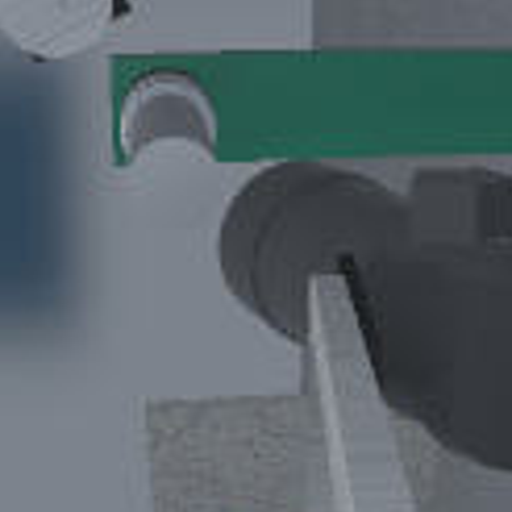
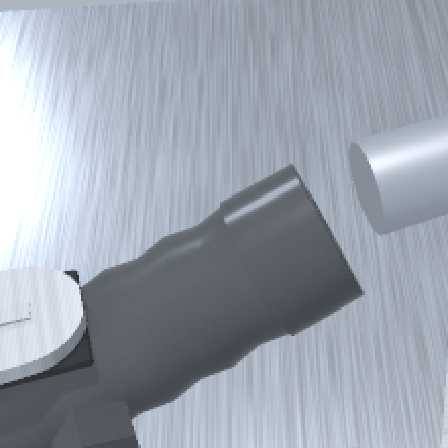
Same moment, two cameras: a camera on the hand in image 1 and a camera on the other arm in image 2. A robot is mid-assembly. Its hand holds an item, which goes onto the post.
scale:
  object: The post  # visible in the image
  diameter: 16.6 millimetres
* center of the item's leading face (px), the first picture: (296, 241)
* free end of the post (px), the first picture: (174, 184)
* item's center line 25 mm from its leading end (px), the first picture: (364, 277)
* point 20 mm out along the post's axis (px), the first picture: (177, 215)
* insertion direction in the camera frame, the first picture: [-0.12, -0.26, 0.96]
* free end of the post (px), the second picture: (366, 188)
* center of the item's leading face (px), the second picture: (328, 228)
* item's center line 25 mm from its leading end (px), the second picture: (209, 295)
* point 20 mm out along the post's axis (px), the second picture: (249, 224)
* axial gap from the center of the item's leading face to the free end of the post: 4.2 mm
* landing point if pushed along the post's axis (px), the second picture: (349, 222)
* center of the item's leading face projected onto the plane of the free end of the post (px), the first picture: (292, 234)
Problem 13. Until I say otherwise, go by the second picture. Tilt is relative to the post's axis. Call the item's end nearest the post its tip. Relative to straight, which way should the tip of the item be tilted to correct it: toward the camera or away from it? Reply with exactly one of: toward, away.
away
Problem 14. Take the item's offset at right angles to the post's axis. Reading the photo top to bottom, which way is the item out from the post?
Toward the bottom
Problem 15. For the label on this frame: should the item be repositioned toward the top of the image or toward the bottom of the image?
Top
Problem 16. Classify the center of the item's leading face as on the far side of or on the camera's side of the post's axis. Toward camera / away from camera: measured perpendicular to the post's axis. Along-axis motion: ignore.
far side
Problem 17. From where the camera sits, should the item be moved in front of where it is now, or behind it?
in front
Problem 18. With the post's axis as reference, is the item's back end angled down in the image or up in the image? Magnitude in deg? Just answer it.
12° down
